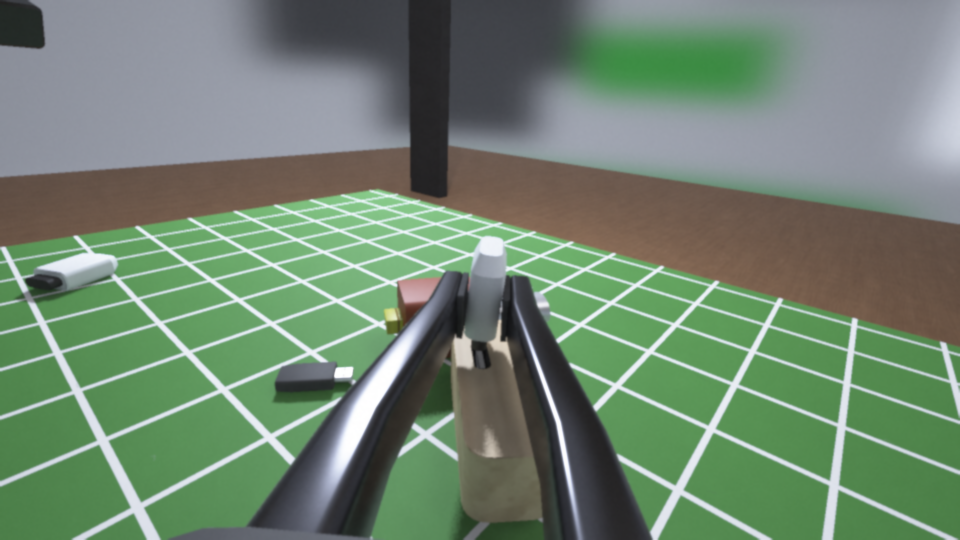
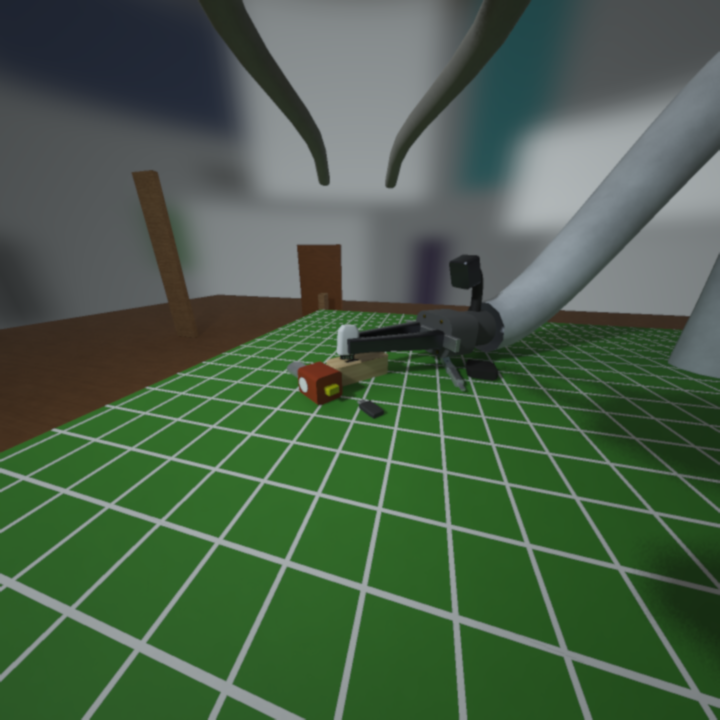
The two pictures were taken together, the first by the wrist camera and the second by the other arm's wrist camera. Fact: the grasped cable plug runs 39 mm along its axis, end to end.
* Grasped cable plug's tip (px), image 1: [479, 337]
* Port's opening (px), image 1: [480, 354]
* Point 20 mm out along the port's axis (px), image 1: [483, 307]
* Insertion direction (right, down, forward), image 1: [-0.05, 0.93, 0.37]
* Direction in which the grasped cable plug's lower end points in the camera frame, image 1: [-0.11, 0.88, 0.46]
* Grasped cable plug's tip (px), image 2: [347, 358]
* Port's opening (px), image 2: [352, 360]
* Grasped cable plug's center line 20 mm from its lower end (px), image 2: [348, 342]
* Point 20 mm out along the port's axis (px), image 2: [352, 344]
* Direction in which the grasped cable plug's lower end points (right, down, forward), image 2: [-0.07, 0.96, 0.28]
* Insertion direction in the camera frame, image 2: [-0.01, 0.93, 0.38]
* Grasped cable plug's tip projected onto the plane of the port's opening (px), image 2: [347, 361]
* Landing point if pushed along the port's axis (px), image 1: [479, 345]
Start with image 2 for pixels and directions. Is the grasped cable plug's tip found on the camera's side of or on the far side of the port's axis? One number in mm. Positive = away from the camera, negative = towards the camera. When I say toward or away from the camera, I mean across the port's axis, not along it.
-3
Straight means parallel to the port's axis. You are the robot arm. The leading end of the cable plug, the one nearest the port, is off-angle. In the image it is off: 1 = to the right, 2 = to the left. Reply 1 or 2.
2
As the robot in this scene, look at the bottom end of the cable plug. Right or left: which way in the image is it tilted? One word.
left
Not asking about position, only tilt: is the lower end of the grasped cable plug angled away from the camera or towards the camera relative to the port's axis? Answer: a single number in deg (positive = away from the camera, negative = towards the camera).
-6
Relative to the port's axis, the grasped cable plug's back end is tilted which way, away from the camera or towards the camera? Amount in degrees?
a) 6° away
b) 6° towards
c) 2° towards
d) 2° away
a
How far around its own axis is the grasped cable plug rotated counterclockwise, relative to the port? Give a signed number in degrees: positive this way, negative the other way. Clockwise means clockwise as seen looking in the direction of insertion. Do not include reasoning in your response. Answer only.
-10
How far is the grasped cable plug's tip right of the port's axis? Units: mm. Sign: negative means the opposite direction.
-6
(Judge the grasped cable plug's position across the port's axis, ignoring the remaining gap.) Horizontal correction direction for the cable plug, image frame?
right
